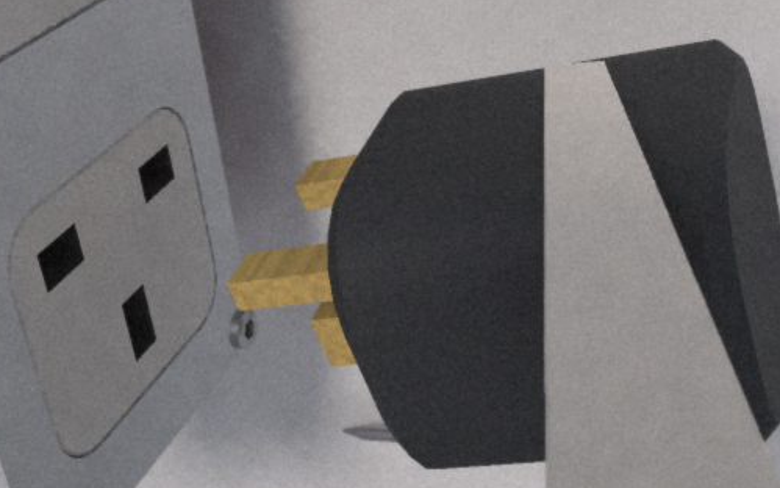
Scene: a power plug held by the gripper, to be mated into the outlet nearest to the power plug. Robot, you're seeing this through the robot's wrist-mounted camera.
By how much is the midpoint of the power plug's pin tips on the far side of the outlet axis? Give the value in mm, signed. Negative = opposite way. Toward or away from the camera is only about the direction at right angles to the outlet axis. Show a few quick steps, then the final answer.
Tip at [302, 290], outlet at [127, 275]
Gap along the axis ≈ 22.4 mm
Pushed straight in, it lands at [148, 273]
Its miss has a component of 20.2 px away from the camera
Scale that way ≈ 4.16 px/mm
Offset = 20.2 / 4.16 = 4.9 mm
So: 4.9

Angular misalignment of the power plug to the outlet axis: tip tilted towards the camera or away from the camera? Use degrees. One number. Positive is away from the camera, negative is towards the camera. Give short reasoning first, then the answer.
If it were straight, the power plug would be seen about 66° from end-on
It's seen about 60° from end-on
Its back end leans 66 - 60 = 6° towards the camera, so its tip points away from the camera
So: 6

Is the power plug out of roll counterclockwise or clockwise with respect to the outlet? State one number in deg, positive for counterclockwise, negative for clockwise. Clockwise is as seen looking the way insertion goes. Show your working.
Across its tip, its midline runs from [269, 218] to [334, 357]
Matched to the outlet, that would run from [271, 215] to [332, 361]
So it's rolled about 4° counterclockwise
So: 4

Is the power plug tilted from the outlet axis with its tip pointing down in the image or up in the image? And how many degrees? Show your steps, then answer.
Tip at [302, 290]
50 mm back along its center line: [671, 246]
If it were straight, that would be at [678, 332]
The difference has a component of 83.5 px up in the image
At about 8.18 px/mm, that's 83.5 / 8.18 = 10.2 mm
Its back end leans asin(10.2 / 50) = 12° that way, so its tip points down in the image
So: down, 12 deg

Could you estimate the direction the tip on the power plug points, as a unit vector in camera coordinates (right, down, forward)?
[-0.96, 0.12, 0.27]

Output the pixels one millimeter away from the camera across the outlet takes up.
4.3
